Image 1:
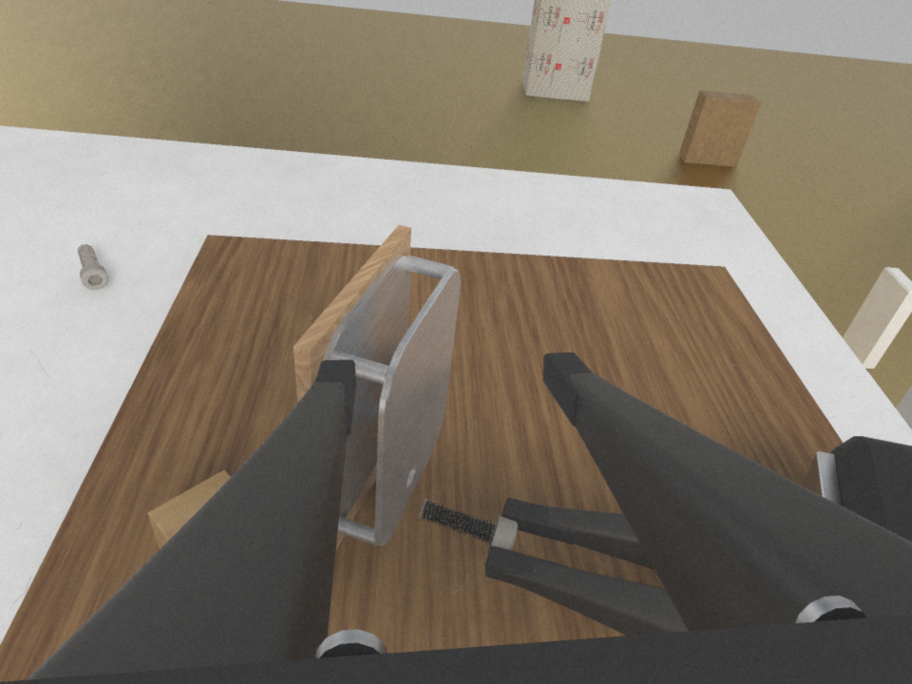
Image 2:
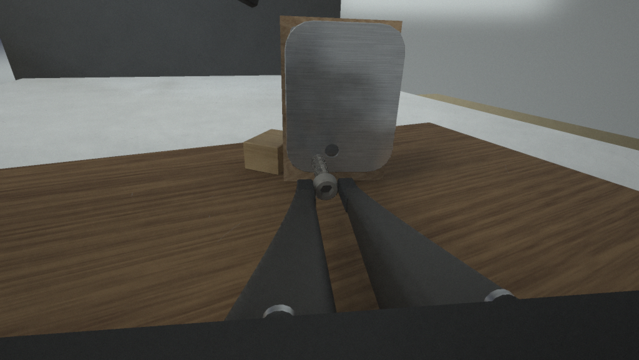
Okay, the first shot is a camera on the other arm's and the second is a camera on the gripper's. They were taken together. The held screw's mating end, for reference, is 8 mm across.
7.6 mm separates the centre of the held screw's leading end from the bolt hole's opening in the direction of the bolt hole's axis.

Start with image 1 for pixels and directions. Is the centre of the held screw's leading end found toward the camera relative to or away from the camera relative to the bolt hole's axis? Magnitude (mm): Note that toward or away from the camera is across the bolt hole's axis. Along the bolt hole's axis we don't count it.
Toward, 3.0 mm
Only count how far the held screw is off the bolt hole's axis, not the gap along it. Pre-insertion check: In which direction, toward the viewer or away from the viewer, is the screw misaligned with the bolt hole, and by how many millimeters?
Toward the viewer, 3.0 mm
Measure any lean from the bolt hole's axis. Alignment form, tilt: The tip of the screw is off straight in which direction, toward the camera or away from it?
The tip is off straight by 7° toward the camera.
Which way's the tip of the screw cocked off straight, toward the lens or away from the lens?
Toward
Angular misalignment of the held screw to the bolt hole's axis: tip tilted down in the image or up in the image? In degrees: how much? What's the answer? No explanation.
Up, 1°
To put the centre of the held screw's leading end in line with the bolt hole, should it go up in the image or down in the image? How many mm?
Up, 9.1 mm
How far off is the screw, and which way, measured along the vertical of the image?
9.1 mm toward the bottom
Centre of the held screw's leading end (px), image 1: [422, 508]
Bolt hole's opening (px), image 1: [411, 476]
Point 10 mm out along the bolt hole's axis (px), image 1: [438, 485]
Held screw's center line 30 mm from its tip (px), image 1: [506, 538]
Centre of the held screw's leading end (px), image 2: [317, 160]
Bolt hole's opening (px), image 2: [332, 151]
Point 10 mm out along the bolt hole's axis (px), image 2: [334, 156]
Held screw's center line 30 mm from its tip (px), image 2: [325, 188]
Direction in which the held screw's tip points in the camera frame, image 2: [-0.15, -0.49, 0.86]
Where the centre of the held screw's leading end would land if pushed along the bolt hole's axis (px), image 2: [316, 155]
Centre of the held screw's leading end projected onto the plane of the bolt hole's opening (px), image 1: [401, 501]
